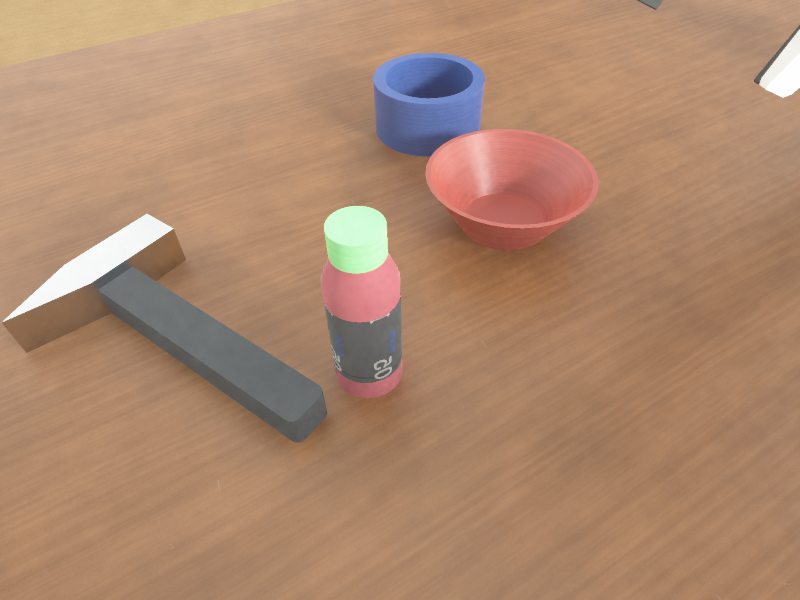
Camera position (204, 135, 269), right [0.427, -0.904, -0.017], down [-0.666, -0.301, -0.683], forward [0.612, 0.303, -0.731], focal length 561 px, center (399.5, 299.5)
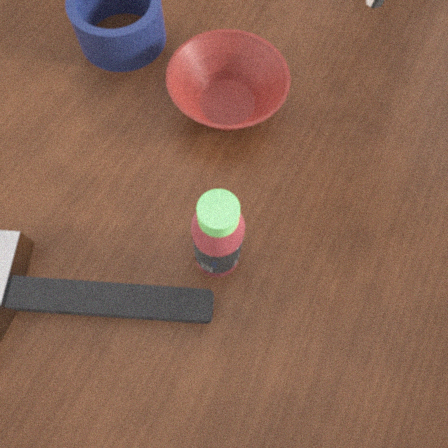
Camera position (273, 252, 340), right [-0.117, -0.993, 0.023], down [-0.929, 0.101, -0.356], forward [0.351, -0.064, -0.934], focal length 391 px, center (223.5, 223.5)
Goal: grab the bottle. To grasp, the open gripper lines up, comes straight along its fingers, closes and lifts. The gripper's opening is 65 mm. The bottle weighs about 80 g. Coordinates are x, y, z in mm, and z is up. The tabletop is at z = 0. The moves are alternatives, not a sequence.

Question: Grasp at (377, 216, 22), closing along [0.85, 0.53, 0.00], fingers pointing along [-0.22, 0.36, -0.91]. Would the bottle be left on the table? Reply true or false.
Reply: true

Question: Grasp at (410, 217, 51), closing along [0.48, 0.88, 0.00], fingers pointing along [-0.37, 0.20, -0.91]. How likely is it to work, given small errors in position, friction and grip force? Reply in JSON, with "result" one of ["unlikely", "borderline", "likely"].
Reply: {"result": "unlikely"}

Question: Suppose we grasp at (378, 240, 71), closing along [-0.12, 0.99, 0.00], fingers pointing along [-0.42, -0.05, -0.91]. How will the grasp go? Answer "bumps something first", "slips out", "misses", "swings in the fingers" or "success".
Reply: success

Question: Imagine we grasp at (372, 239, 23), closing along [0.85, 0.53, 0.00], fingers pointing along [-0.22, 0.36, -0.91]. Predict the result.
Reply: It's held firmly, and lifts cleanly.

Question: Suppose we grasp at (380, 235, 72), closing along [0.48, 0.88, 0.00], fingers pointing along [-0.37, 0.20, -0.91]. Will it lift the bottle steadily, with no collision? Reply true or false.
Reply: true

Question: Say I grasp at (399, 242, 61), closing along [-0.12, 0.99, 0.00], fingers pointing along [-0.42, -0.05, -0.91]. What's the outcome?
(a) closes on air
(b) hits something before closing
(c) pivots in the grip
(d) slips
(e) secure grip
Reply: a

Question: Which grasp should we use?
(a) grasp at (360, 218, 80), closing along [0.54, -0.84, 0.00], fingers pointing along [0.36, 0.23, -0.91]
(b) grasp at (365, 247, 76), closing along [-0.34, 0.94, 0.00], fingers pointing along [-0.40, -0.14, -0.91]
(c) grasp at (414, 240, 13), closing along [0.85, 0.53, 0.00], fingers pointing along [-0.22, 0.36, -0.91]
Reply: (b)

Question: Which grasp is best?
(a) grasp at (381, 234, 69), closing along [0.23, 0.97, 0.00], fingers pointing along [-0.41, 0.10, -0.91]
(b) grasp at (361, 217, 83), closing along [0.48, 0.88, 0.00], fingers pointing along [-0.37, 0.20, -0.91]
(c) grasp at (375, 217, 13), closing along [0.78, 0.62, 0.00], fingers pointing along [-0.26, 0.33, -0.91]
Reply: (a)

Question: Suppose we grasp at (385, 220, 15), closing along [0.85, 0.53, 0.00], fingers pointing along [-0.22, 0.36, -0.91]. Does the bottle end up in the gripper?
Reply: No.
